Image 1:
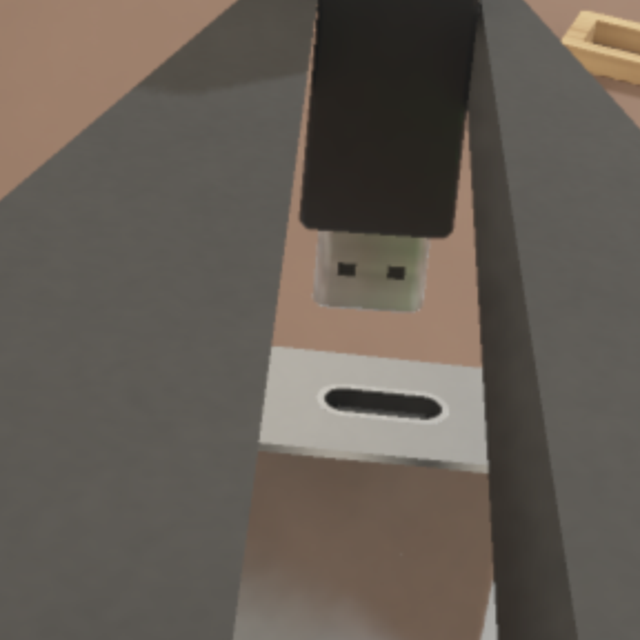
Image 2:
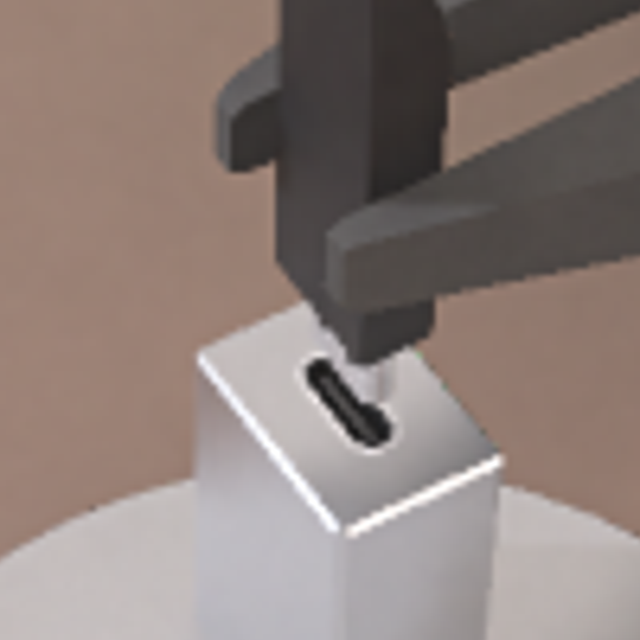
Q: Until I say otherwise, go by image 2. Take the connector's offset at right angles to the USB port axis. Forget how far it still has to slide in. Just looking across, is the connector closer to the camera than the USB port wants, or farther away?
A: closer
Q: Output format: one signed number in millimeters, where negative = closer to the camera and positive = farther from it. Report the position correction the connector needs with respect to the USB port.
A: 2.7
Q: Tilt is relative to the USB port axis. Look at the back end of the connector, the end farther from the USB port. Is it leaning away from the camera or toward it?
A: Toward it
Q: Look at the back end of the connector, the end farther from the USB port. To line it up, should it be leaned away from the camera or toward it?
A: Away
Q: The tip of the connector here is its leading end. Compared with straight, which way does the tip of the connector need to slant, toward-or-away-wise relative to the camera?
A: Toward the camera
